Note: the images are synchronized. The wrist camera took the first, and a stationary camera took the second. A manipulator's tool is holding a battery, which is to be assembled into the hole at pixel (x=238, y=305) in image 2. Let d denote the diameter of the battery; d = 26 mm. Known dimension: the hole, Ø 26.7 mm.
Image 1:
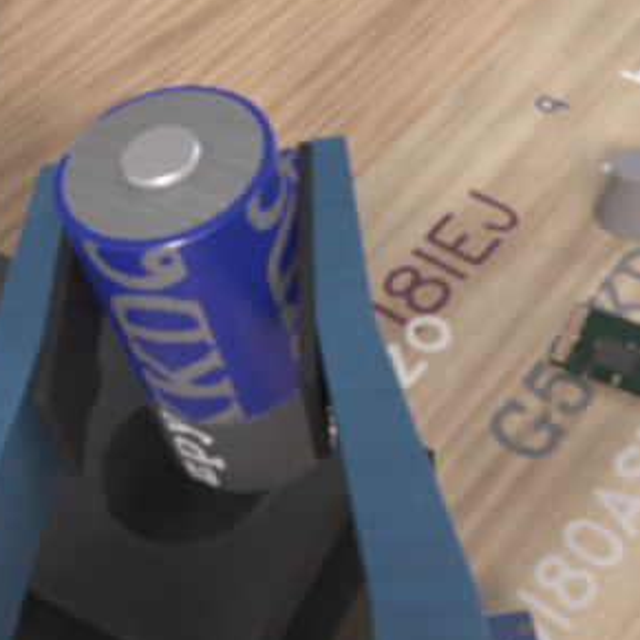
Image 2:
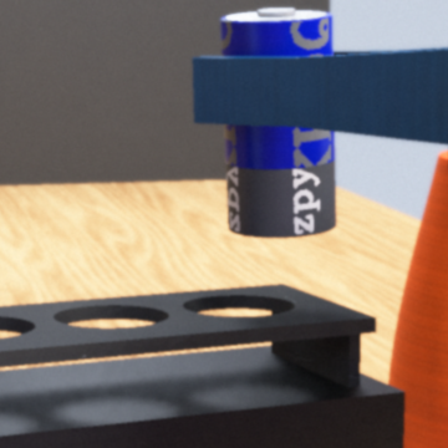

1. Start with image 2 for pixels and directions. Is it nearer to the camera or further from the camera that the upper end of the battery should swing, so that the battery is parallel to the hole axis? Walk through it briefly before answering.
If it were straight, the battery would be seen about 82° from end-on
It's seen about 78° from end-on
Its upper end leans 82 - 78 = 4° nearer to the camera, so its tip points further from the camera
Answer: further

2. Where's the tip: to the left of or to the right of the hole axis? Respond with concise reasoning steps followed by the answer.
Tip at [282, 227], hole at [238, 305]
Gap along the axis ≈ 17.2 mm
Pushed straight in, it lands at [281, 298]
Its miss has a component of 42.7 px to the right
Scale that way ≈ 4.17 px/mm
Offset = 42.7 / 4.17 = 10.2 mm
Answer: right

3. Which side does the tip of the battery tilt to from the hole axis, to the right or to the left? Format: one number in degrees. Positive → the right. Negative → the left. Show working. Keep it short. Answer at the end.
Tip at [282, 227]
50 mm back along its center line: [276, 15]
If it were straight, that would be at [284, 14]
The difference has a component of 8.3 px to the left
At about 4.31 px/mm, that's 8.3 / 4.31 = 1.9 mm
Its upper end leans asin(1.9 / 50) = 2° that way, so its tip points to the right
Answer: +2

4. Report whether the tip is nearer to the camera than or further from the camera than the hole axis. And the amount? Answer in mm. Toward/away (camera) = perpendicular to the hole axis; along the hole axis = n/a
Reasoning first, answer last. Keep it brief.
Image 2: tip at [282, 227], hole at [238, 305]
Image 1: tip at [257, 409], hole at [185, 463]
Let g be the gap along the axis, d the offset away from image 2's camera, and s the offset to the right in image 2
s ≈ 10.2 mm
In image 2 it looks 18.6 mm out along the axis: 0.98 g + 0.19 d = 18.6
In image 1 it looks 11.7 mm across the axis (right is positive): 0.97 d + 0.26 s = 11.7
Solving: g = 17.2 mm, d = 9.3 mm
Answer: 9.3 mm further
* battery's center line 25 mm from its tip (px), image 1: [214, 298]
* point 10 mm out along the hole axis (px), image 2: [238, 263]
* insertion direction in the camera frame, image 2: [0.00, 0.97, 0.23]
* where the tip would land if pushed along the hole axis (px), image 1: [274, 475]
